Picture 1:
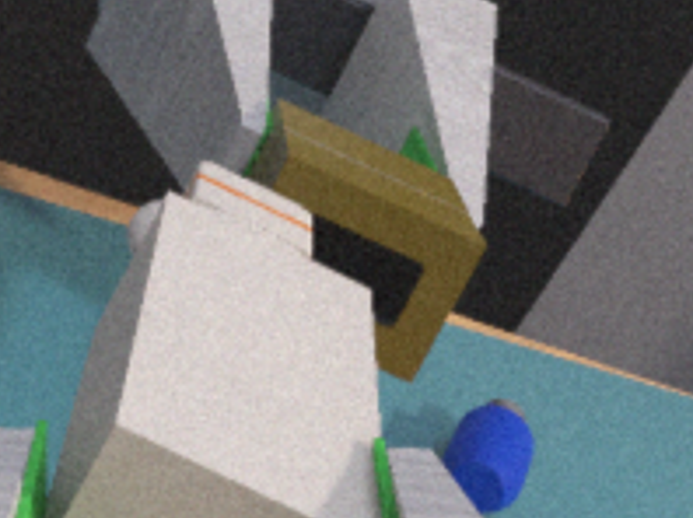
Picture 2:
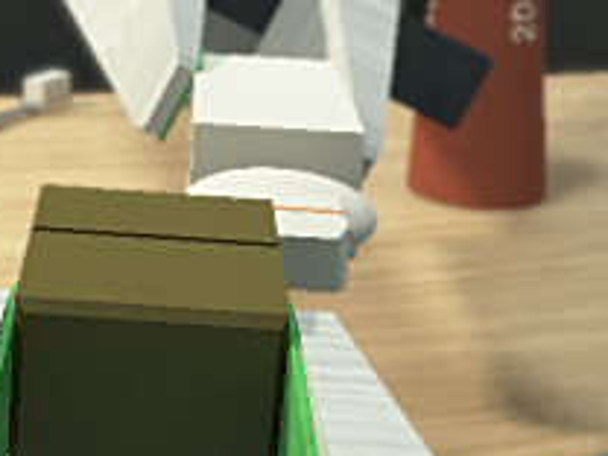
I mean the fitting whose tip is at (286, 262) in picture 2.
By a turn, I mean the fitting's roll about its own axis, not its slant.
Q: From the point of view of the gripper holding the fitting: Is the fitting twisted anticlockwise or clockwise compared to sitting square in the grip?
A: clockwise

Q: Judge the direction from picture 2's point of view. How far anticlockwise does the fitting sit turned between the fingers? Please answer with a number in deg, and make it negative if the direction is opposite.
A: 24

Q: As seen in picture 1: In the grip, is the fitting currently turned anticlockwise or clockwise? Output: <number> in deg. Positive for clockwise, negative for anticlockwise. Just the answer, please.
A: 24

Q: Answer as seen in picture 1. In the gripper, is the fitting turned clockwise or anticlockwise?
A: clockwise
